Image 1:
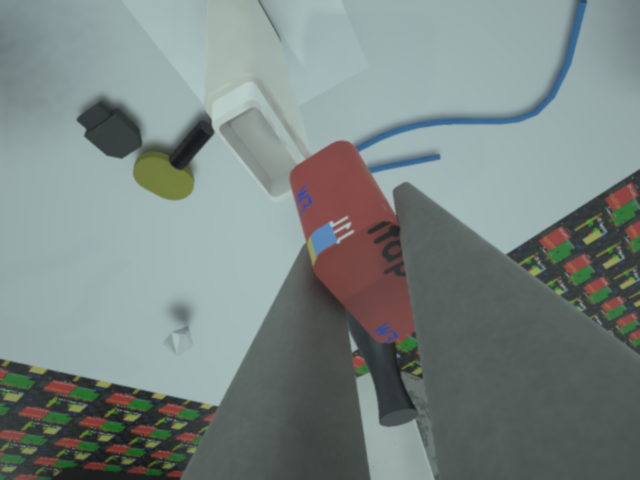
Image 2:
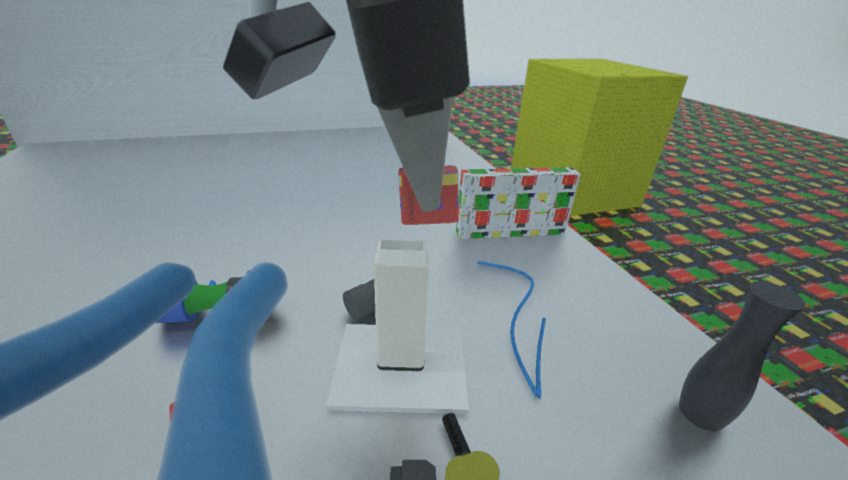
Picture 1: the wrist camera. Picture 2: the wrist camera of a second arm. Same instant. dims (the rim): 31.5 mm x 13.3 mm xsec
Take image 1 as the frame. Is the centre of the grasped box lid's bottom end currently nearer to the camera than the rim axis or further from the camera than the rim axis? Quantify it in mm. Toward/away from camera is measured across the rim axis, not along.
12.1 mm further
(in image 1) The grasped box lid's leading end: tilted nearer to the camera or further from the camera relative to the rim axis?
further
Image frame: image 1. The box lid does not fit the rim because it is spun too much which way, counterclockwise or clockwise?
counterclockwise
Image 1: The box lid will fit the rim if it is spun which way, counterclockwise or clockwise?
clockwise
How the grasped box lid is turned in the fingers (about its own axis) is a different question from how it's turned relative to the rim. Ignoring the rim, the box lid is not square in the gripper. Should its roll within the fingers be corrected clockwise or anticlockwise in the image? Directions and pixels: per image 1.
Anticlockwise
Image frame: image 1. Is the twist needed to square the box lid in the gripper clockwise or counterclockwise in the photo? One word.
counterclockwise
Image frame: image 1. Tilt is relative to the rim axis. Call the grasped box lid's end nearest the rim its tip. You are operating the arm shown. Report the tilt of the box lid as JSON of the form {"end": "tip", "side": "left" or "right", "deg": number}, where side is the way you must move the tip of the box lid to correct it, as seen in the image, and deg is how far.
{"end": "tip", "side": "right", "deg": 3}
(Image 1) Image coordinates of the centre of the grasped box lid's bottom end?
[348, 203]
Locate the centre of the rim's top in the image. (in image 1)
[265, 156]
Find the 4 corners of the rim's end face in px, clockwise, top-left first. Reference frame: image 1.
[208, 123], [254, 96], [313, 184], [274, 204]
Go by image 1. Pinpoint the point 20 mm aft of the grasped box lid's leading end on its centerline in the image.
[369, 252]
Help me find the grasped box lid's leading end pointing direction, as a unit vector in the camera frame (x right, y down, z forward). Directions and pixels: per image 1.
[-0.20, -0.63, 0.75]
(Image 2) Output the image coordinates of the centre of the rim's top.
[402, 245]
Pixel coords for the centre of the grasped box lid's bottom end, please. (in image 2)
[429, 218]
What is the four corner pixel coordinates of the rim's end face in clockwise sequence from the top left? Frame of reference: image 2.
[378, 239], [426, 240], [426, 251], [376, 250]
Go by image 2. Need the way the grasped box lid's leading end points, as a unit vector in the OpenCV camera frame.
[0.03, 0.89, 0.46]
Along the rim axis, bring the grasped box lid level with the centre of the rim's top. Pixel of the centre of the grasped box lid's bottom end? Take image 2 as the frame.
[428, 235]
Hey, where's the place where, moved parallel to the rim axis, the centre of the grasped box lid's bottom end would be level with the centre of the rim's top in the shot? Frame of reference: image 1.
[338, 175]
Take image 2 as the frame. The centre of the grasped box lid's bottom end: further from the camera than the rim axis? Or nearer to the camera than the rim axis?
further
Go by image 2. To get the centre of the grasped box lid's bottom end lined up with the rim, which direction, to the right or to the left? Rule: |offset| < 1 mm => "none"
left
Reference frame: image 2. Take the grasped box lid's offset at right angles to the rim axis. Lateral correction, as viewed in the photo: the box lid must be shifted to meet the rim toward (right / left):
Left
